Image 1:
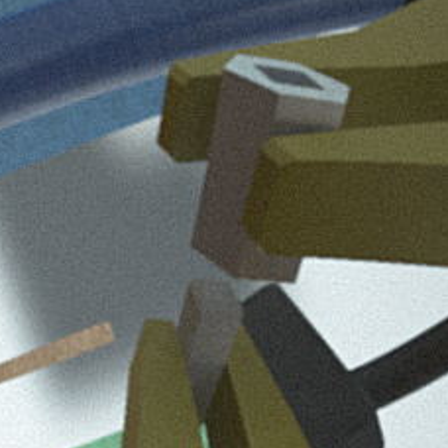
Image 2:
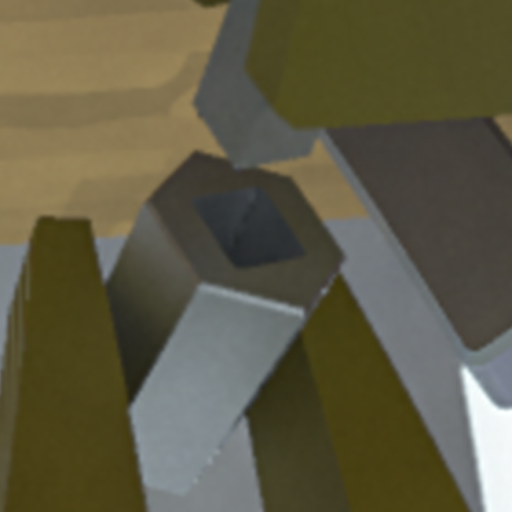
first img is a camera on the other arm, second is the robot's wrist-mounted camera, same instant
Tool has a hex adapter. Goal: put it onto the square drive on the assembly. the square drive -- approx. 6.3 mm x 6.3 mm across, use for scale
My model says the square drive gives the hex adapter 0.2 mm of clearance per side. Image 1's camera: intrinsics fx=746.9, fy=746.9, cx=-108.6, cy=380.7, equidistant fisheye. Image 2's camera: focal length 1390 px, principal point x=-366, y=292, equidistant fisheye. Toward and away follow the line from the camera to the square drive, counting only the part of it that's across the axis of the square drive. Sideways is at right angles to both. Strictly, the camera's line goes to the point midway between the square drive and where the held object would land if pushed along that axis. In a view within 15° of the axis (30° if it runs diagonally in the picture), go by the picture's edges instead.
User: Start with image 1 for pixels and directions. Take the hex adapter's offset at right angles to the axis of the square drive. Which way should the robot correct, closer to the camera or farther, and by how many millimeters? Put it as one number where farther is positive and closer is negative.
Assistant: +1.3 mm

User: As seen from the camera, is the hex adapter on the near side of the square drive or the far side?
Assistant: near

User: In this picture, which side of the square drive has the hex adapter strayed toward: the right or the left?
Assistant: It has strayed toward the right.

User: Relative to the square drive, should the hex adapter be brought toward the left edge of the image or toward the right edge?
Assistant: It should be brought toward the left edge.

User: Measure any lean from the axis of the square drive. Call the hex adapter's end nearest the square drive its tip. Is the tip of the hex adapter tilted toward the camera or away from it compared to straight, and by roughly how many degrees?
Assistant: Toward the camera, 4°

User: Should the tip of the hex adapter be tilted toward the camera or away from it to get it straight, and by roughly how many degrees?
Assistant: Away from the camera, 4°

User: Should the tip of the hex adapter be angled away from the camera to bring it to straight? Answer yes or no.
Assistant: yes
